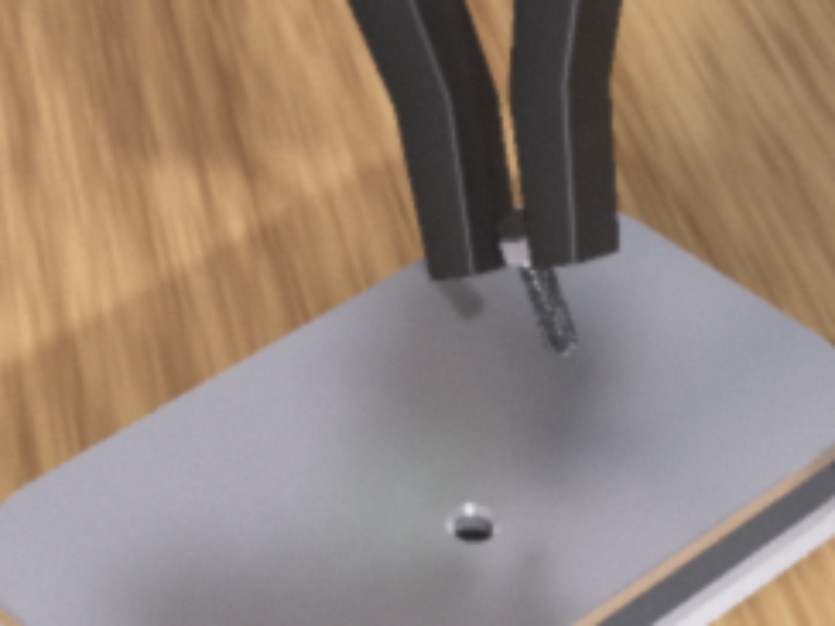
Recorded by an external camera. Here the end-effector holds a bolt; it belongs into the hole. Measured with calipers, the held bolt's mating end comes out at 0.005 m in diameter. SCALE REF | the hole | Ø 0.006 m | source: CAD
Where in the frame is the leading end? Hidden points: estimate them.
(562, 344)

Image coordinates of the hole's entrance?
(473, 523)

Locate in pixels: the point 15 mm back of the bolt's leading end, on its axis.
(535, 264)

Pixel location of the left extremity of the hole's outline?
(453, 521)

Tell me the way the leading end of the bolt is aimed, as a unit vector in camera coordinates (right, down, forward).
[0.31, 0.79, 0.53]

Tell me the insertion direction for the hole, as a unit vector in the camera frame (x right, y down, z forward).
[-0.03, 0.79, 0.61]

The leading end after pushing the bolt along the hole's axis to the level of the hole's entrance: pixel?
(551, 452)

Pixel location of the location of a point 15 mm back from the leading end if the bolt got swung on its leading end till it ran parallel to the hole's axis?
(571, 264)

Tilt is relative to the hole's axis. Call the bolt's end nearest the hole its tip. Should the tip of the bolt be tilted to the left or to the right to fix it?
The tip should be tilted to the left.

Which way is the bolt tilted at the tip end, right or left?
Right

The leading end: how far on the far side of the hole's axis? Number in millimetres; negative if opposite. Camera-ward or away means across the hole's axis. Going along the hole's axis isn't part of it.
17

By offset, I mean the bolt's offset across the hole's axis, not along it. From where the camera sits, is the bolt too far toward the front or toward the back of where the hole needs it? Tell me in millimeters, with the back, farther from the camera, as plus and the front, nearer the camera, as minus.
+17 mm
